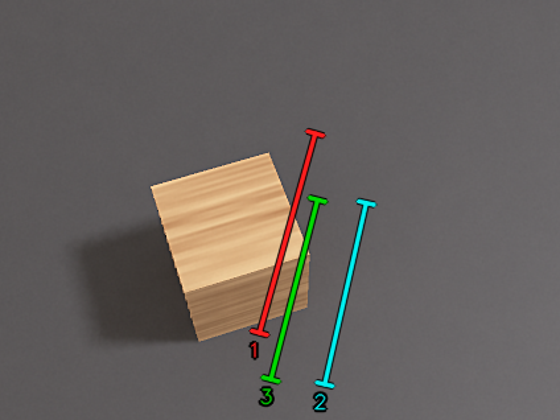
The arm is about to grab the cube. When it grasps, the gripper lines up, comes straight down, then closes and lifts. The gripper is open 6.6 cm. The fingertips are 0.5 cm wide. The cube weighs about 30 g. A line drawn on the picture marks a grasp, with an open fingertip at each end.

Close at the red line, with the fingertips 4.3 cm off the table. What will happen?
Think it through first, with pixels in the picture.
Open fingertips: [259, 332] and [315, 133]
Way in: clear.
Between the pads: nothing. They close 0.6 cm short of it.
Answer: The fingers miss it, and close on air.
